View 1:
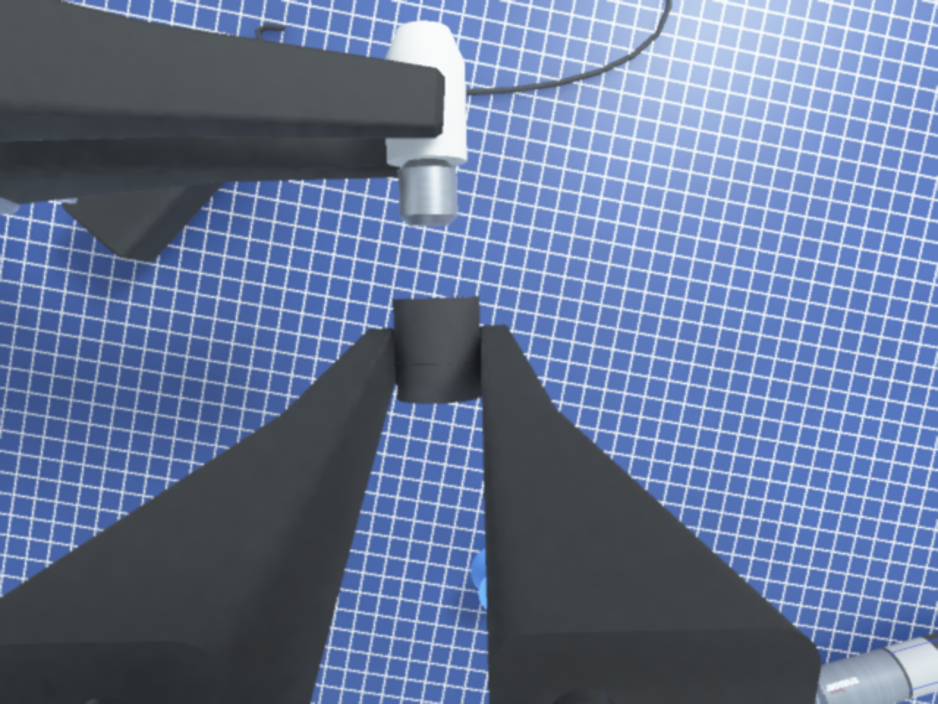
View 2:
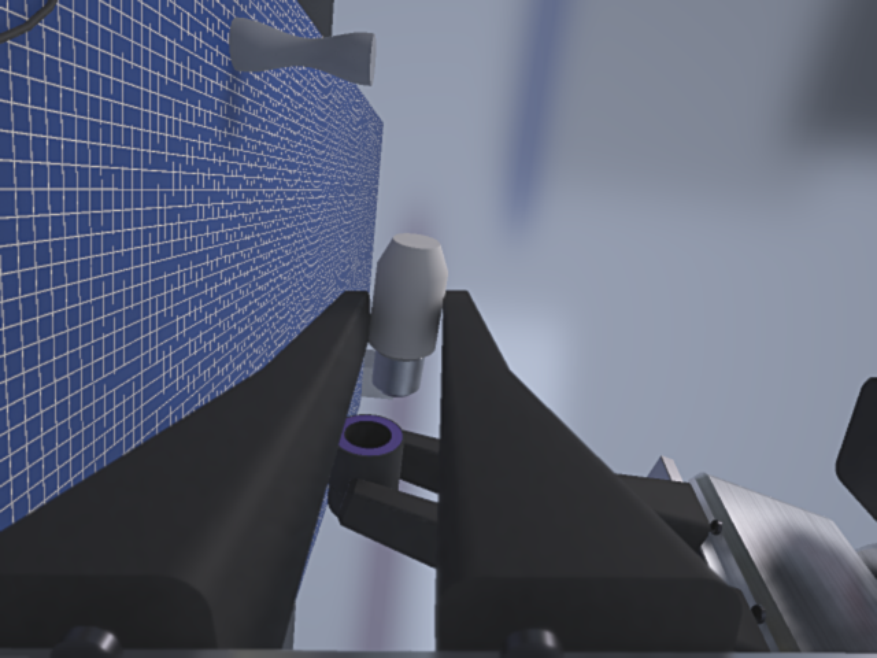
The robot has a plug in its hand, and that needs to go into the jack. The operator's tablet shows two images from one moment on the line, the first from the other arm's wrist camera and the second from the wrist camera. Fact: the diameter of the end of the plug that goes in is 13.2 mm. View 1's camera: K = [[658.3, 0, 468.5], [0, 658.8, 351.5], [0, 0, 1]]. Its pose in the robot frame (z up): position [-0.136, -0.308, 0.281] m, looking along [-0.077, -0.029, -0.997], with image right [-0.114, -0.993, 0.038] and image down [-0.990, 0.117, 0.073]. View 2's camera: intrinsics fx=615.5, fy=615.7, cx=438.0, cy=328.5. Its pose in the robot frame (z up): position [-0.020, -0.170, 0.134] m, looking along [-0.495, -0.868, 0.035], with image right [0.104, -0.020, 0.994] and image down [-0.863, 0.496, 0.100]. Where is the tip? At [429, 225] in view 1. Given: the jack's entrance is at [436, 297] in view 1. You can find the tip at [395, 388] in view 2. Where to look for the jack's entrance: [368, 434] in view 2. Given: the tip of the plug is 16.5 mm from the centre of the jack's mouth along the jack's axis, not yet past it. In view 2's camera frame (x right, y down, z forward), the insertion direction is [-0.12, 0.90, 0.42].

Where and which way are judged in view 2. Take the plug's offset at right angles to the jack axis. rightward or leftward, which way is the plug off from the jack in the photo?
rightward
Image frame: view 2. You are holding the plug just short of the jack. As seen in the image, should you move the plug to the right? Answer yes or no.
No
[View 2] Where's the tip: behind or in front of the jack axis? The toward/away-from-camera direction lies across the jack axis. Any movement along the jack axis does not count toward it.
In front
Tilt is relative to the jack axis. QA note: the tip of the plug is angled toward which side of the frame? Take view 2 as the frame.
Left
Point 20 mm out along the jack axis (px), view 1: [433, 212]
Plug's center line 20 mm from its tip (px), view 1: [426, 134]
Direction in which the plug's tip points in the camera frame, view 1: [0.02, 0.99, 0.12]
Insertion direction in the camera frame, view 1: [0.03, 1.00, 0.09]
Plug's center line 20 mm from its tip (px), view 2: [404, 322]
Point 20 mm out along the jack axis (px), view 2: [373, 373]
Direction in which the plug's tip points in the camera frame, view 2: [-0.15, 0.90, 0.41]
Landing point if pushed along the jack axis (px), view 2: [390, 438]
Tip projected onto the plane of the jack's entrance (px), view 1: [431, 297]
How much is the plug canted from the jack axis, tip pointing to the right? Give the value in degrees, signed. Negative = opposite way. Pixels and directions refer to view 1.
-0.3
